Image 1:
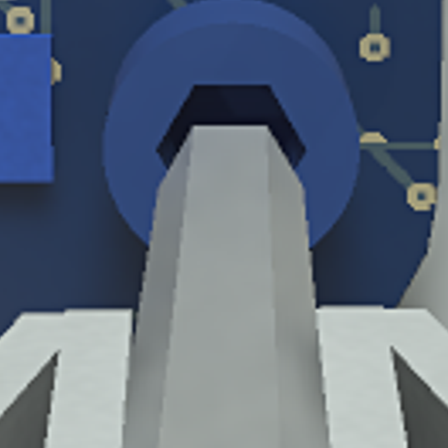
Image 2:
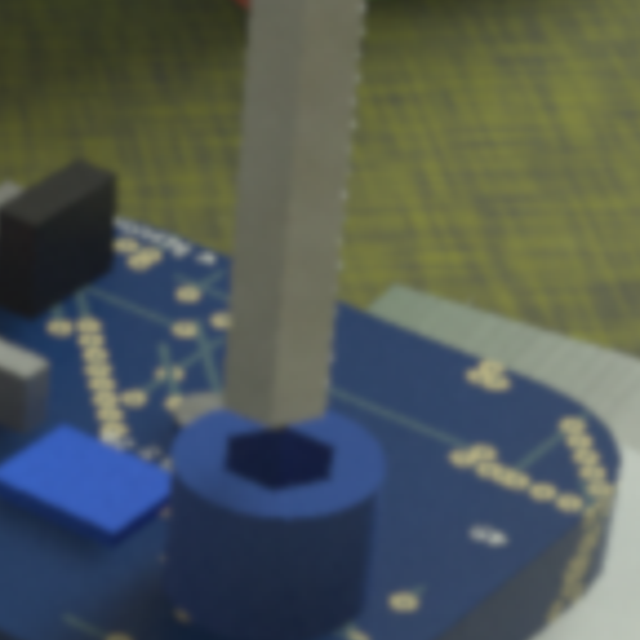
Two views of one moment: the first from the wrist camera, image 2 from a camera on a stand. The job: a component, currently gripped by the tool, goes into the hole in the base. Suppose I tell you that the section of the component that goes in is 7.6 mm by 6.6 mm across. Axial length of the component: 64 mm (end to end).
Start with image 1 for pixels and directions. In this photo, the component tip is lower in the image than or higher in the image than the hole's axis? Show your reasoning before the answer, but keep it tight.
Tip at (230, 185), hole at (231, 150)
Gap along the axis ≈ 4.7 mm
Pushed straight in, it lands at (229, 167)
Its miss has a component of 17.0 px down in the image
Scale that way ≈ 17.97 px/mm
Offset = 17.0 / 17.97 = 0.9 mm
So: lower
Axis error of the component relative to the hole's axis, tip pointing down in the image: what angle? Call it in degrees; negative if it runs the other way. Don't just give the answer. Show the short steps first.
Tip at (230, 185)
30 mm back along its center line: (226, 328)
If it were straight, that would be at (236, 336)
The difference has a component of 7.6 px up in the image
At about 23.22 px/mm, that's 7.6 / 23.22 = 0.3 mm
Its back end leans asin(0.3 / 30) = 1° that way, so its tip points down in the image
So: +1
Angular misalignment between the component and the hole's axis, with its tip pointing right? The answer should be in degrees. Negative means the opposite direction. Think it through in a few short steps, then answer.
Tip at (230, 185)
30 mm back along its center line: (226, 328)
If it were straight, that would be at (236, 336)
The difference has a component of 10.3 px left
At about 24.09 px/mm, that's 10.3 / 24.09 = 0.4 mm
Its back end leans asin(0.4 / 30) = 1° that way, so its tip points right
So: +1
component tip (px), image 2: (274, 402)
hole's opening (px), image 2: (278, 457)
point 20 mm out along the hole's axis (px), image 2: (303, 187)
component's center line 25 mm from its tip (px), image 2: (304, 44)
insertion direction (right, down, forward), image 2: [0.00, 0.77, 0.64]
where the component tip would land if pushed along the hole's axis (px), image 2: (269, 463)
